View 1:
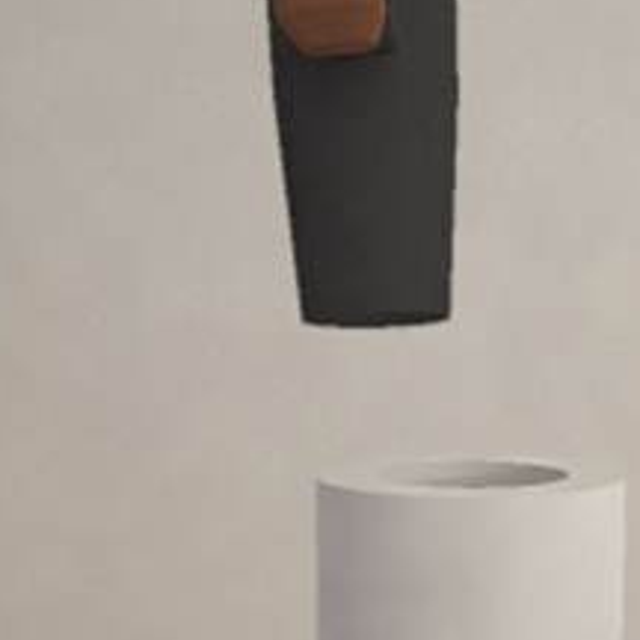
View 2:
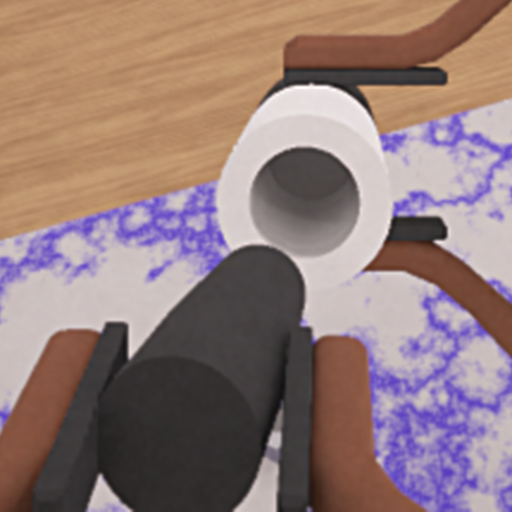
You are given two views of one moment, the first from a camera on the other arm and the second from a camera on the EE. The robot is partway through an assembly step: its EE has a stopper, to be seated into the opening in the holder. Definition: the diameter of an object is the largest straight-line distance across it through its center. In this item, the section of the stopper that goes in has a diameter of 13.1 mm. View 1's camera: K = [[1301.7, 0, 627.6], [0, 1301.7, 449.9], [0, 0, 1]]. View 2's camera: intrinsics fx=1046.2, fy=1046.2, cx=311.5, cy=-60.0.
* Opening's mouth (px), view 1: (472, 473)
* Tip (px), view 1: (376, 320)
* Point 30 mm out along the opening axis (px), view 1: (475, 22)
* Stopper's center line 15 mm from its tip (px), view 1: (367, 110)
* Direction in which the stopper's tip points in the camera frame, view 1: [0.05, 1.00, -0.01]
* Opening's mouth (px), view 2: (304, 202)
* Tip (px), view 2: (259, 291)
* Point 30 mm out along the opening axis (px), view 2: (294, 276)
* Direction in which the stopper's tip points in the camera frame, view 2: [0.16, -0.04, 0.99]
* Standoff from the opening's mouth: 10.2 mm
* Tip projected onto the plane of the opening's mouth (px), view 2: (265, 264)
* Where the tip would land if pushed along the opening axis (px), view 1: (377, 462)
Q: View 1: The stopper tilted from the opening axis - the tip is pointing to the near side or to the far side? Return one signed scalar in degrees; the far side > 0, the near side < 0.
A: -8
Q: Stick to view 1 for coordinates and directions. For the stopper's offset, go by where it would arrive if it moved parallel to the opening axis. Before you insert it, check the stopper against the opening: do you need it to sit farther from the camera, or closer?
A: Closer
